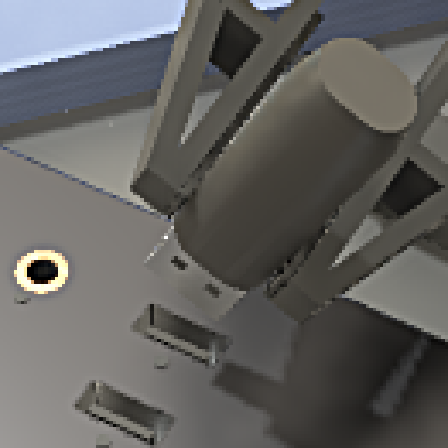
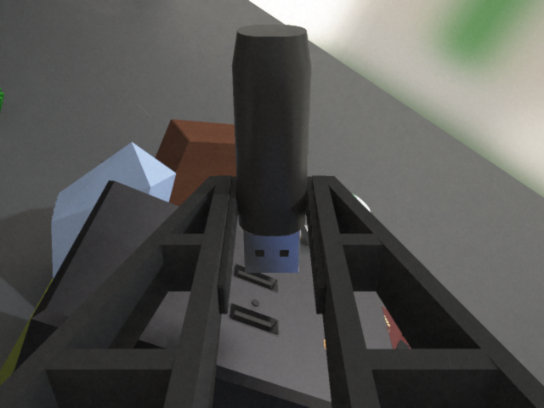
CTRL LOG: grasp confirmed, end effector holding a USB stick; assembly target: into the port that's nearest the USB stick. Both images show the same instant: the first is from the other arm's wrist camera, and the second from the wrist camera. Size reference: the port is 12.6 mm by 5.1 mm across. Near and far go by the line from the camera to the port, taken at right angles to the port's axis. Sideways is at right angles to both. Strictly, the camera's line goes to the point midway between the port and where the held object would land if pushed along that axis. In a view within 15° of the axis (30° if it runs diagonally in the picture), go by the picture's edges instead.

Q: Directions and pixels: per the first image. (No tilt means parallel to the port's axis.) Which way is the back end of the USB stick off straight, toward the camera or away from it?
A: Toward the camera, by 15°.

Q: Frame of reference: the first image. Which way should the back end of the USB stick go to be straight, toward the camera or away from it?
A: Away from the camera, by 15°.

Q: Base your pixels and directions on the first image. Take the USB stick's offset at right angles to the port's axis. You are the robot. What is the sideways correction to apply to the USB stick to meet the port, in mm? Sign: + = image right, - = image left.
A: -1.3 mm

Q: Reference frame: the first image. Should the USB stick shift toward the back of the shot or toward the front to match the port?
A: Toward the back

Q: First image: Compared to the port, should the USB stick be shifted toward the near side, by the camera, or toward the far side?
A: Toward the far side, 2.9 mm.

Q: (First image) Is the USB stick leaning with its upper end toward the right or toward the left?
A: Its upper end is leaning toward the right.
